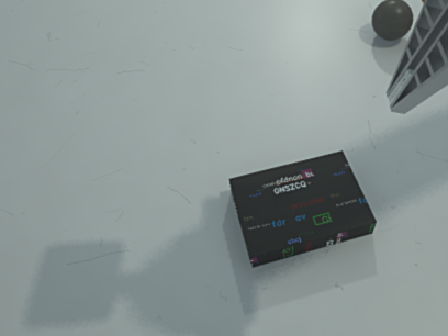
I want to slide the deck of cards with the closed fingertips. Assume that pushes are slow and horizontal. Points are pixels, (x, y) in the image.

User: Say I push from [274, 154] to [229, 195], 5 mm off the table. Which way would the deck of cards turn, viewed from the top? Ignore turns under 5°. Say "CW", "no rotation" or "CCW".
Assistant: CCW
